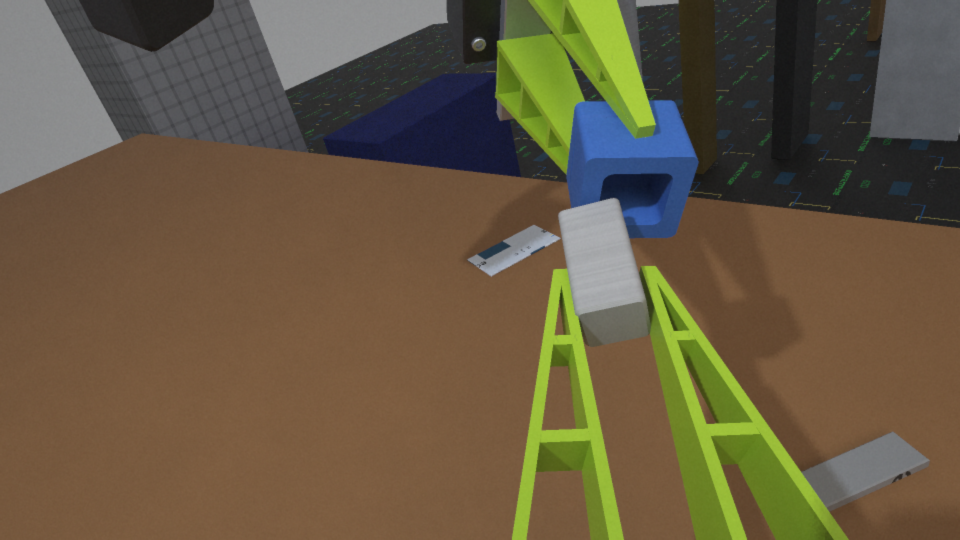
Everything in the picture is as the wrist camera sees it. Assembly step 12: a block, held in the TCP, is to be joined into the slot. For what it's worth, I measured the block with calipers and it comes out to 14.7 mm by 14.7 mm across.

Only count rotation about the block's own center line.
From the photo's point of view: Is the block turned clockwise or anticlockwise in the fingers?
anticlockwise

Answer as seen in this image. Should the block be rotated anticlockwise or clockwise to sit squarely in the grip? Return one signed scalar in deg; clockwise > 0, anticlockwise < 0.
17
